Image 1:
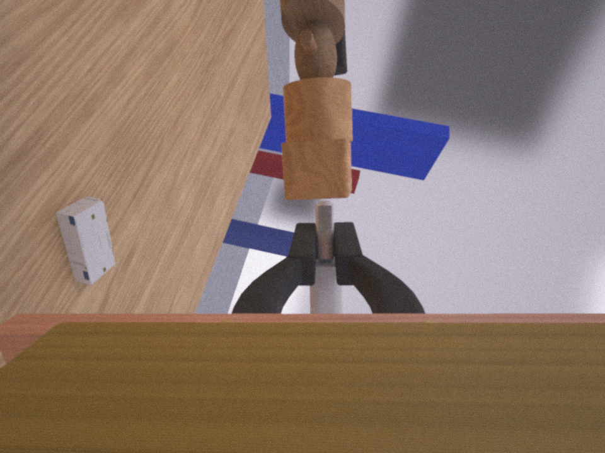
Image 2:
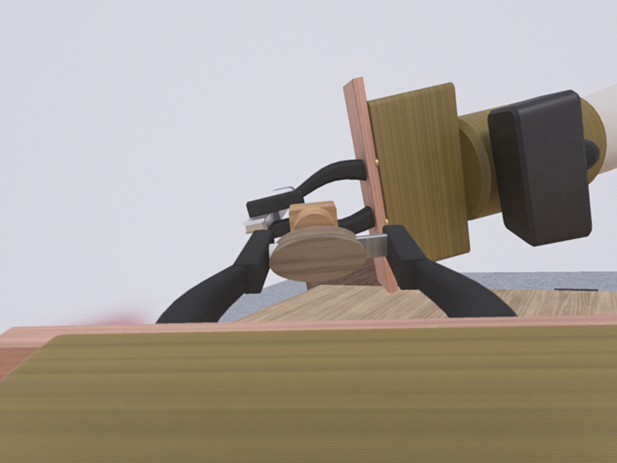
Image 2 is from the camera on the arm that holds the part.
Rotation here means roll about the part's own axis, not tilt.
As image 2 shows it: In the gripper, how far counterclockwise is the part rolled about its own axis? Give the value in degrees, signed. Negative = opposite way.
3
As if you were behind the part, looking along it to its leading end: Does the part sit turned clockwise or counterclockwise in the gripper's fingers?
Counterclockwise
